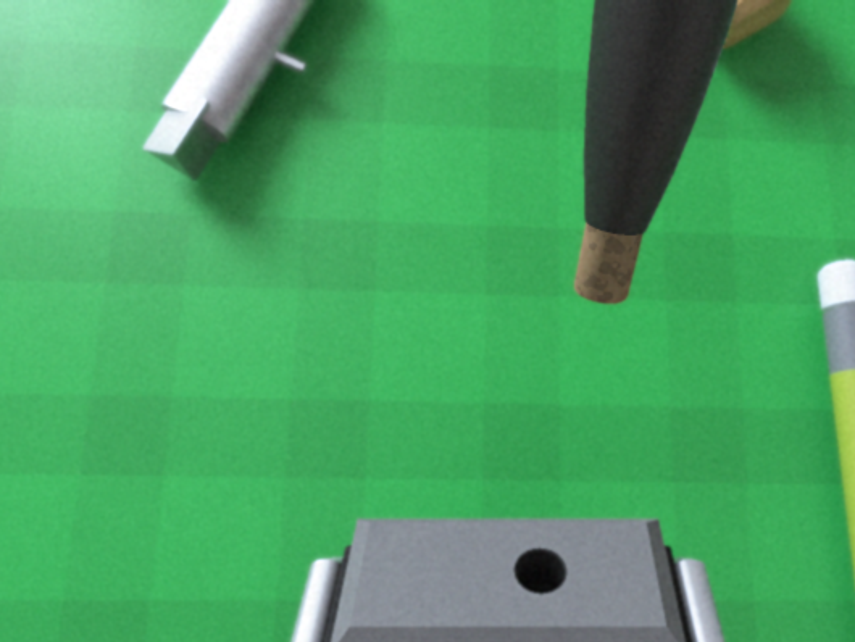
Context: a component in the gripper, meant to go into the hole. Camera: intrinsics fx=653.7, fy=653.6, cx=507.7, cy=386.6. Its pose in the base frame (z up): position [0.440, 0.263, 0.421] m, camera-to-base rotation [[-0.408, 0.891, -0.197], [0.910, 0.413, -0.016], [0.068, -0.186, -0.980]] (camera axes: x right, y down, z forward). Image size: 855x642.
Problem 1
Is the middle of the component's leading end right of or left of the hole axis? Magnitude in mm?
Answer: right, 3 mm

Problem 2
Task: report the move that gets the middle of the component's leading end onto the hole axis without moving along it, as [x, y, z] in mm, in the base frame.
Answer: [7.5, -1.5, 4.6]

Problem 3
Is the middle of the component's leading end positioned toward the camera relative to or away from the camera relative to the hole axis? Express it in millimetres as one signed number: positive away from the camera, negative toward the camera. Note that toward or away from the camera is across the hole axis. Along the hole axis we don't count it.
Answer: 8

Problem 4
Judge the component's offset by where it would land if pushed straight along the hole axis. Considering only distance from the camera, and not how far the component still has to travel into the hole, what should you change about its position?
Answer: Move it closer to the camera

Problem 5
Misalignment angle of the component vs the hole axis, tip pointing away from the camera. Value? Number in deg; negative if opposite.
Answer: -9

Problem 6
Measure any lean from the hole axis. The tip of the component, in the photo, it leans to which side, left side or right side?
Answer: left

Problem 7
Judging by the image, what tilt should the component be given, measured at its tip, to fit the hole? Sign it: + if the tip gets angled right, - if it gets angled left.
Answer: 6°

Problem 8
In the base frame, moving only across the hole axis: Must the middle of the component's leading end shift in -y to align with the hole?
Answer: yes
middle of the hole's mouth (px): (540, 570)
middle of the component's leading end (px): (600, 292)
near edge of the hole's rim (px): (538, 591)
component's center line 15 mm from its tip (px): (646, 81)
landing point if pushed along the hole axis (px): (577, 503)
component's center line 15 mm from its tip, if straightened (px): (623, 87)
